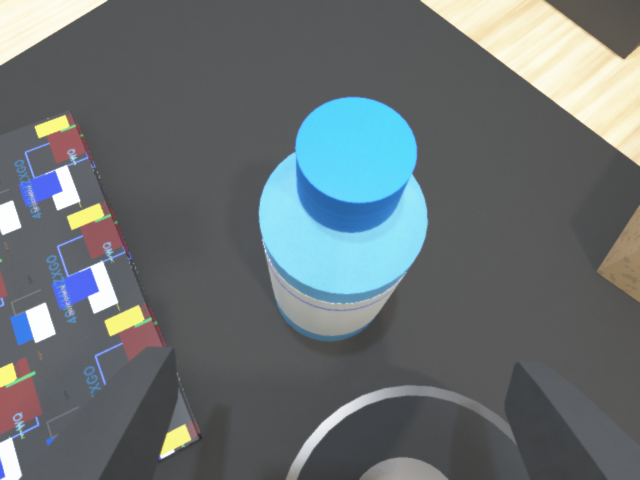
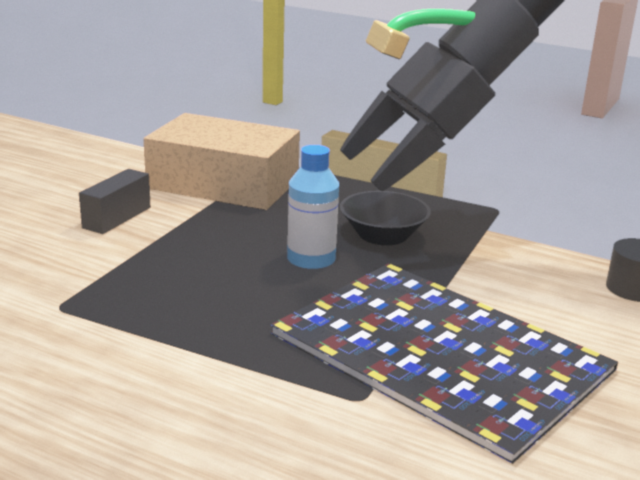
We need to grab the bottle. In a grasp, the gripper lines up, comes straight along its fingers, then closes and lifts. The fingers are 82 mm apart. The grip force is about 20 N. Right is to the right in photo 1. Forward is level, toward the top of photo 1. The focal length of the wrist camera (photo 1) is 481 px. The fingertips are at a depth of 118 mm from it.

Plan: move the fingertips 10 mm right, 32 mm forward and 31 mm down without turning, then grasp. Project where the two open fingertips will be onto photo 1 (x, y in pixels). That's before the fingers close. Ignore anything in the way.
(241, 281) and (488, 291)

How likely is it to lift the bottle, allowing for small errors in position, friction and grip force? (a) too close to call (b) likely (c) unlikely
c

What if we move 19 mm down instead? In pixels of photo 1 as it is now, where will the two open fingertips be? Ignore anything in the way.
(193, 377) and (481, 388)

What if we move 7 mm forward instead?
(179, 341) and (505, 354)
